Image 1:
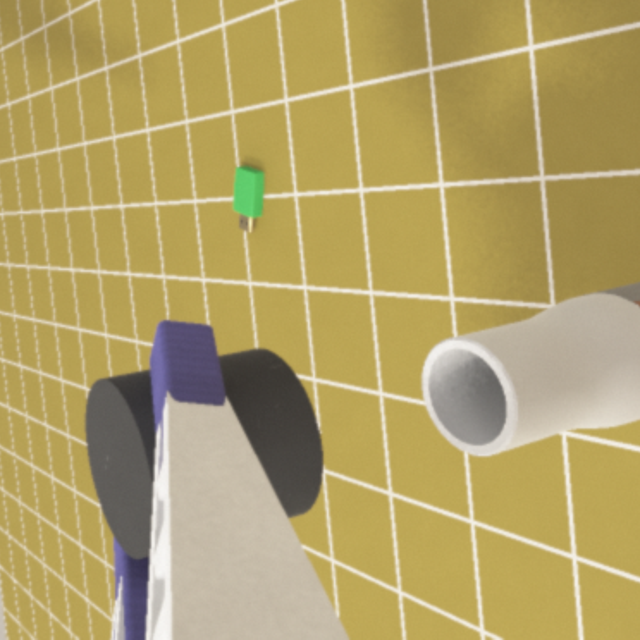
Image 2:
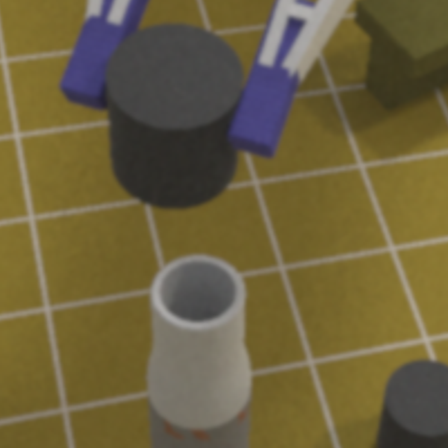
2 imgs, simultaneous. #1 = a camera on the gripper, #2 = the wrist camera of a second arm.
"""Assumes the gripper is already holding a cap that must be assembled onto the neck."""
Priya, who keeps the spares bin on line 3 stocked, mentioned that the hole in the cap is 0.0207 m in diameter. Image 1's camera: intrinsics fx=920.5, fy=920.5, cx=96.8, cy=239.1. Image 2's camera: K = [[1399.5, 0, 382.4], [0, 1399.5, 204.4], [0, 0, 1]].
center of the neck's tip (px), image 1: (465, 396)
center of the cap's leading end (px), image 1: (275, 430)
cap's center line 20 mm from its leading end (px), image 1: (145, 460)
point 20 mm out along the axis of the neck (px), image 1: (371, 423)
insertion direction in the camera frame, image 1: [0.89, -0.13, 0.43]
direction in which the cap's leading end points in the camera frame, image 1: [0.93, -0.13, 0.34]
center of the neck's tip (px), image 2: (198, 291)
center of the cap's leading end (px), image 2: (174, 158)
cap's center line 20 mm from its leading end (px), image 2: (175, 90)
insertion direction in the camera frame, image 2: [-0.09, 0.64, 0.76]
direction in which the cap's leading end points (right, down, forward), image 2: [-0.12, 0.57, 0.82]
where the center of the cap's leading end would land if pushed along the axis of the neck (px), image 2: (178, 285)
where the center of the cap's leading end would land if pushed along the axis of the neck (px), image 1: (475, 377)

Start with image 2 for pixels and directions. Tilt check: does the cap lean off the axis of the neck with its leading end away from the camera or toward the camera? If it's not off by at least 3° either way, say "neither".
away

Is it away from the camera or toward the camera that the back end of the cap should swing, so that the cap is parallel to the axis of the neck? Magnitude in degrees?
away, 6°

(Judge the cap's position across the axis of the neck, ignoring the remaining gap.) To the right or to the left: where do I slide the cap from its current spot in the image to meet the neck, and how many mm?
To the right, 4 mm

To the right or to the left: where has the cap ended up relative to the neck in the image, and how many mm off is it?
To the left, 4 mm

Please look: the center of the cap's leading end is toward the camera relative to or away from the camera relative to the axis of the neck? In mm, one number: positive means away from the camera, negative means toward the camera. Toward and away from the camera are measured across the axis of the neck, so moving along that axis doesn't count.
2

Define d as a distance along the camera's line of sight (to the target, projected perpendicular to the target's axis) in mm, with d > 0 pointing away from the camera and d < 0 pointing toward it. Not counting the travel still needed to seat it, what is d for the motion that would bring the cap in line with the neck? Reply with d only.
-2
